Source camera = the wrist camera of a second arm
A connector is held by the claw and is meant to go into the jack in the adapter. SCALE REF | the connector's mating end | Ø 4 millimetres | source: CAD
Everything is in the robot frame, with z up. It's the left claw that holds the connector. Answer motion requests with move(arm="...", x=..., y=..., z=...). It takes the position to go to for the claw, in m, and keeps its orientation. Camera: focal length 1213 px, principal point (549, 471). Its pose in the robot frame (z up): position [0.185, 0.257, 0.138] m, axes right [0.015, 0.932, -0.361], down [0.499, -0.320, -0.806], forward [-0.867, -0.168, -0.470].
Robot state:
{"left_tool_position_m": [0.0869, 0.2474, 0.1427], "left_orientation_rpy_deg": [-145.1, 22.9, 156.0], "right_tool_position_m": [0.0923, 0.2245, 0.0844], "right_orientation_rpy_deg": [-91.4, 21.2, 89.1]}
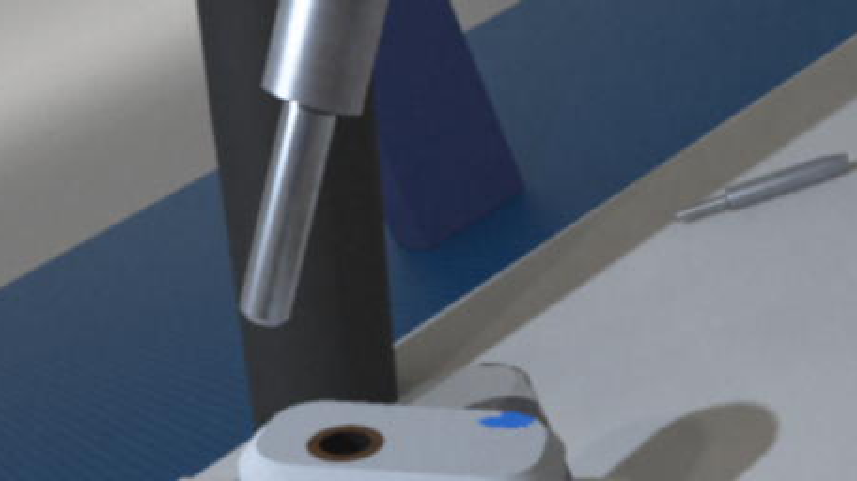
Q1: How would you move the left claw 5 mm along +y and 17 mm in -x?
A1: move(arm="left", x=0.0699, y=0.2524, z=0.1427)

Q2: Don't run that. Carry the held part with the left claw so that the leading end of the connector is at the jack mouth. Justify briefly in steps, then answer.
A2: Now at [0.0869, 0.2474, 0.1427]
Move by [0.0008, 0.0015, -0.0125]
x: 0.0869 + 0.0008 = 0.0877
y: 0.2474 + 0.0015 = 0.2489
z: 0.1427 - 0.0125 = 0.1302
Answer: move(arm="left", x=0.0877, y=0.2489, z=0.1302)
